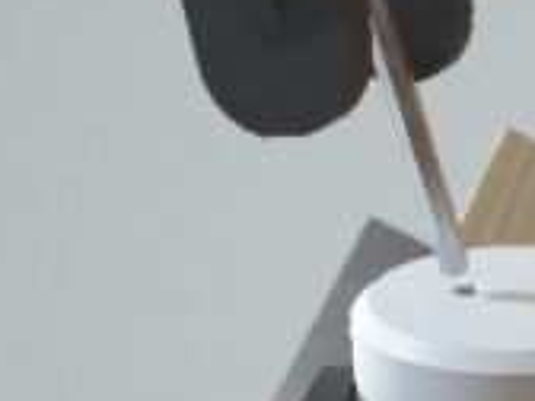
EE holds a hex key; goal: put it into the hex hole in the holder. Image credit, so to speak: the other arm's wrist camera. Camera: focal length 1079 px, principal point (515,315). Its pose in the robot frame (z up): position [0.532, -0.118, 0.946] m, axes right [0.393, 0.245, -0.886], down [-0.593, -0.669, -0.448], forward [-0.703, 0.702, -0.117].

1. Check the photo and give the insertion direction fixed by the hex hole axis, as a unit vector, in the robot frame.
[-0.81, -0.36, -0.47]
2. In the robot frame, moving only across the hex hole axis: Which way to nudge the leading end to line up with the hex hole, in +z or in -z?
-z
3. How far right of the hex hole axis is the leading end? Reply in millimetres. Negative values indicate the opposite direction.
-1
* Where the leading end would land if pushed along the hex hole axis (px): (456,295)
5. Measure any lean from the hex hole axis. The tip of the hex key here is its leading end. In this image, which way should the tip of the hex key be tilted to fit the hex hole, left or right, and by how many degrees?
Left, 13 degrees
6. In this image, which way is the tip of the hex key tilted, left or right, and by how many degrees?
Right, 13 degrees
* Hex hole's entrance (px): (468,289)
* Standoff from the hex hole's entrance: 3 mm
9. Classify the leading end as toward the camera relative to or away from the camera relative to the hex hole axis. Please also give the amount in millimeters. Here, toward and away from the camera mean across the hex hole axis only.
Toward, 2 mm
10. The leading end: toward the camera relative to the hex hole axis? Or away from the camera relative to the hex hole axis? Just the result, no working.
Toward
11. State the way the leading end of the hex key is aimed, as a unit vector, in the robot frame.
[-0.80, -0.03, -0.60]
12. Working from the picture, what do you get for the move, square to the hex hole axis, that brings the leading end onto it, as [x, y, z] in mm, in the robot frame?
[-0.3, 1.9, -1.0]
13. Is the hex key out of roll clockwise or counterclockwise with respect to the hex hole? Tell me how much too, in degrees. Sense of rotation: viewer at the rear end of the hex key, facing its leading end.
Can't tell exactly from this view: somewhere between 30° clockwise and 20° counterclockwise. A closer look or another angle would help.
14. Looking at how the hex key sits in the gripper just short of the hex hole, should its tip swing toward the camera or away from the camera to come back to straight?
Its tip should swing 17° toward the camera.
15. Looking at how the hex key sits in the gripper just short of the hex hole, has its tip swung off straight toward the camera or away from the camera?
Its tip has swung 17° away from the camera.
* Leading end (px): (456,269)
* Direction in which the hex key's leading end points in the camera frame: [0.21, 0.76, 0.61]
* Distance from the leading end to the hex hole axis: 2 mm
